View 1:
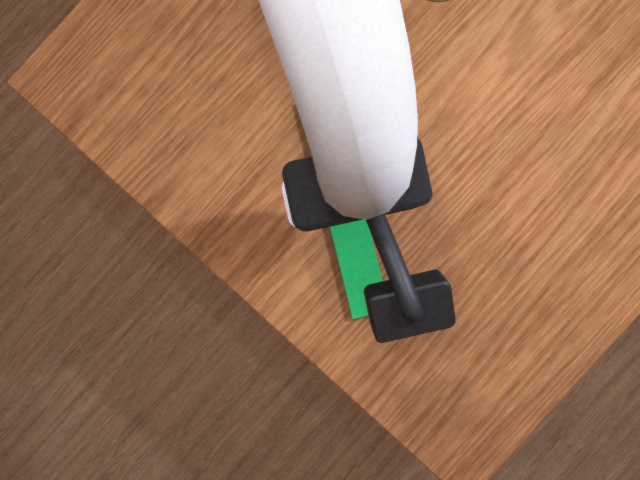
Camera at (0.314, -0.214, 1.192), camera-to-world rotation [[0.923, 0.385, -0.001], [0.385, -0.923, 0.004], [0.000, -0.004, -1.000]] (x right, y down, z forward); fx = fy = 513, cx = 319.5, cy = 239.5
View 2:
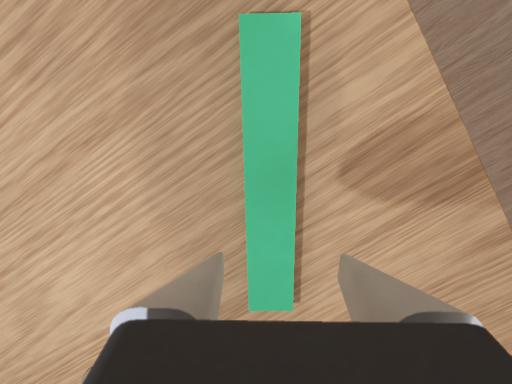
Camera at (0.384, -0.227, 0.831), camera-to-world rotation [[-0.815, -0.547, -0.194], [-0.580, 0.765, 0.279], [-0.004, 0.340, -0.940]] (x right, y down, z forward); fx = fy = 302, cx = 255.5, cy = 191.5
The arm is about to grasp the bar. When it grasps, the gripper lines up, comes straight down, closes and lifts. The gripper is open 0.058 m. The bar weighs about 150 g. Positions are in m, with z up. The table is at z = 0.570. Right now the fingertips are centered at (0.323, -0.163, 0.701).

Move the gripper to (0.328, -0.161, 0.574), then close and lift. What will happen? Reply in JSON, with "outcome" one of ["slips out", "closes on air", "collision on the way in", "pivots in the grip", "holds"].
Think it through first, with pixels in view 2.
Open fingertips: (233, 184) and (297, 184)
Their height above the table: 0.004 m
Way in: clear.
The fingers overlap it by 0.010 m from their tips.
Width at the pads: 0.044 m
Once gripped, the pads press on it head-on.
Weight: about 150 g
Center of mass: (270, 185), 0.002 m horizontally from the middle of where it's gripped
The pads can hold that.
Answer: {"outcome": "holds"}
